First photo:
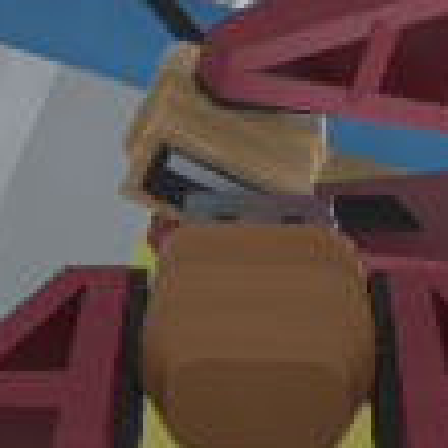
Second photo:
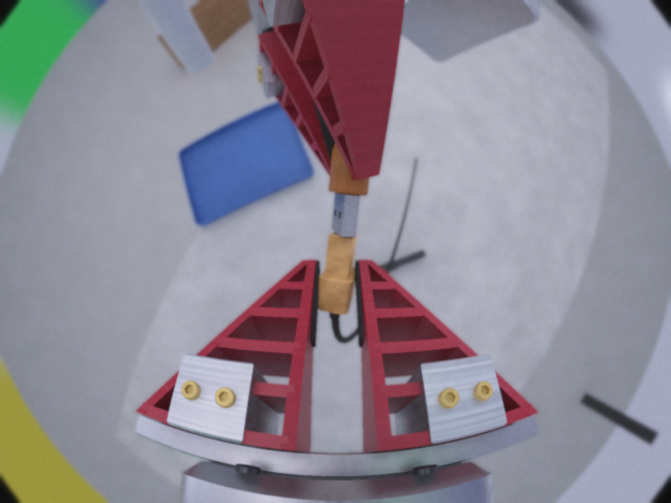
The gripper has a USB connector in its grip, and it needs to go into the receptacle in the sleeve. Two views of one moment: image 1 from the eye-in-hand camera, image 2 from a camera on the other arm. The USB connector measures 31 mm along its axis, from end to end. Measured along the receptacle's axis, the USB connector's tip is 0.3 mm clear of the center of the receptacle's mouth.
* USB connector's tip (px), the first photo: (258, 218)
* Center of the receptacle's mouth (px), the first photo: (215, 197)
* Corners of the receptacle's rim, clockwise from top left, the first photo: (161, 139), (295, 204), (268, 252), (136, 189)
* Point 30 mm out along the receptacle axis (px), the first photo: (183, 367)
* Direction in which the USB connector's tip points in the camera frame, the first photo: [0.01, -0.39, 0.92]
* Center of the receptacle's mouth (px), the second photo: (344, 232)
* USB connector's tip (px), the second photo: (342, 233)
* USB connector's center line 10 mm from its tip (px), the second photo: (346, 200)
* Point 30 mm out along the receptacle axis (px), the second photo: (354, 139)
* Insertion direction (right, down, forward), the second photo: [-0.11, 0.97, 0.21]
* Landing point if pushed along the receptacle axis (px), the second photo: (342, 234)
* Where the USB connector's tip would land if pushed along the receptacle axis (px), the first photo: (258, 217)
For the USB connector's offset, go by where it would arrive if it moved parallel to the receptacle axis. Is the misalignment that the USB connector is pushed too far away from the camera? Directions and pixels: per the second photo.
No
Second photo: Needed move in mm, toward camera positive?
-4 mm
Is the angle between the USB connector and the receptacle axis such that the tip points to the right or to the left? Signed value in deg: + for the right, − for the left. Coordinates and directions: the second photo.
0
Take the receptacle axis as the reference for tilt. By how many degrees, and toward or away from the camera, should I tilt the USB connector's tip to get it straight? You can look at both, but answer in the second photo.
2 degrees, toward the camera.
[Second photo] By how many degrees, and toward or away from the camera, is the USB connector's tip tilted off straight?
2 degrees, away from the camera.
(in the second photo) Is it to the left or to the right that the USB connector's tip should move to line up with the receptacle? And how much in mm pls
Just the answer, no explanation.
1 mm right
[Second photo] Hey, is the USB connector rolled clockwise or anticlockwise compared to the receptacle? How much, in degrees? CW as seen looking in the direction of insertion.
25° anticlockwise
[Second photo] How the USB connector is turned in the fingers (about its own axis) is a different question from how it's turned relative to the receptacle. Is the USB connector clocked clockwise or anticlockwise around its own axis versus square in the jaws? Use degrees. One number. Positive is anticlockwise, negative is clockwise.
-1
